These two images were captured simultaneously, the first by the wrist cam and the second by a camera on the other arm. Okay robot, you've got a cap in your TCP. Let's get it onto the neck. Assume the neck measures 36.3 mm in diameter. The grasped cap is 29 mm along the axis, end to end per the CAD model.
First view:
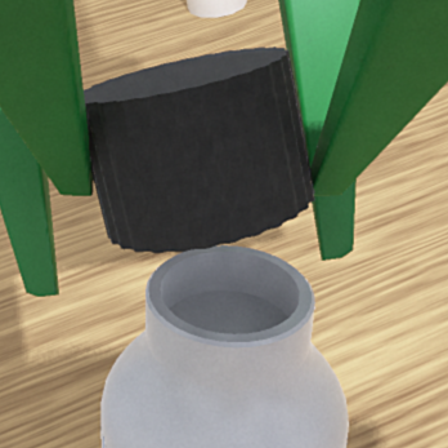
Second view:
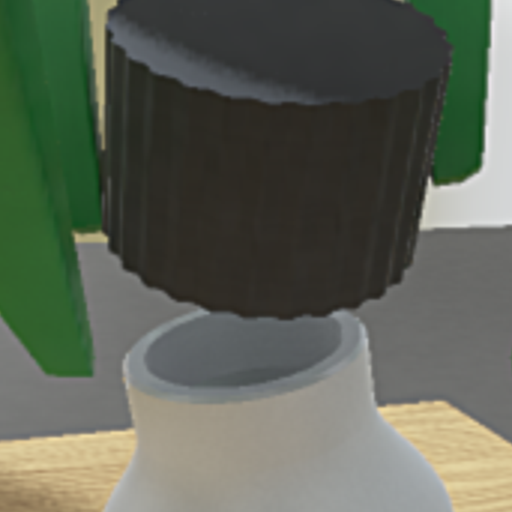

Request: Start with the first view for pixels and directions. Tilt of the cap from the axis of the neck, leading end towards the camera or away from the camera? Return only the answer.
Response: Towards
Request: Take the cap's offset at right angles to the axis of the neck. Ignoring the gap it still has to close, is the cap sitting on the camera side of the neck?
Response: No
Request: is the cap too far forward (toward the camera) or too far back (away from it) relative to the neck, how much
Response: too far back, 2 mm
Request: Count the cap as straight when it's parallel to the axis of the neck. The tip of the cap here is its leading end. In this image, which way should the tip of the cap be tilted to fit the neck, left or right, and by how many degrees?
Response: Left, 14 degrees
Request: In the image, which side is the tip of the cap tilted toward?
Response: Right
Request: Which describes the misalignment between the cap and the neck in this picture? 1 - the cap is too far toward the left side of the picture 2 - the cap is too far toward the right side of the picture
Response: 1
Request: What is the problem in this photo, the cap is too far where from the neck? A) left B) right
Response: A
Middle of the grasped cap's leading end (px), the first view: (209, 211)
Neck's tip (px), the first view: (229, 289)
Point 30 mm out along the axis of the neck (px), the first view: (236, 165)
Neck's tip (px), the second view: (243, 343)
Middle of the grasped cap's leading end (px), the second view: (258, 229)
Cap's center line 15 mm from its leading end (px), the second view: (269, 132)
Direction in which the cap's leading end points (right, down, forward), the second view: [-0.08, 0.81, 0.59]
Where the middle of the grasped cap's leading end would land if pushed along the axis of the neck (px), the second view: (275, 346)
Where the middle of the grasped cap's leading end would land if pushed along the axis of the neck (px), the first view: (207, 282)
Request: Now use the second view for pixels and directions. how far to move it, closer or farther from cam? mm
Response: farther, 3 mm
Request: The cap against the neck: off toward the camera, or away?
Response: toward the camera
